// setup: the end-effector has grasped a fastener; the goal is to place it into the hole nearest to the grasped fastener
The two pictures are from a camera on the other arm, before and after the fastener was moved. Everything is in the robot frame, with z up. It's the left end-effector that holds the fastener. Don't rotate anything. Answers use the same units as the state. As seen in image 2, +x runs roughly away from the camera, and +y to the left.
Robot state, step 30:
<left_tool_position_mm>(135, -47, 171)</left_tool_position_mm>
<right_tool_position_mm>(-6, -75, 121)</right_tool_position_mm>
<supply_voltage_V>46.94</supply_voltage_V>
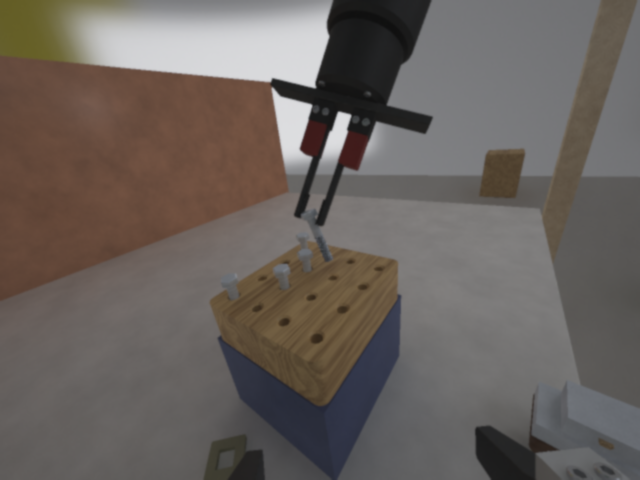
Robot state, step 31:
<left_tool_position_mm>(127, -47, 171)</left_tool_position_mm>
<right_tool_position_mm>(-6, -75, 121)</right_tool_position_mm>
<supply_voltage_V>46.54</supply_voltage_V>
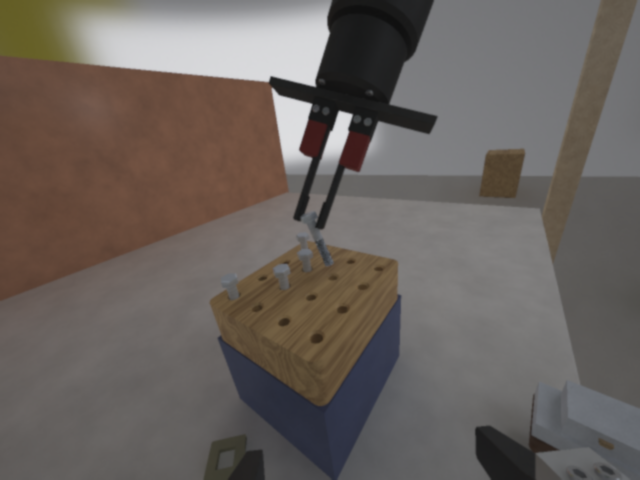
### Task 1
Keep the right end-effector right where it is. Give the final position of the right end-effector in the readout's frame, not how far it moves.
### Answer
(-6, -75, 121)
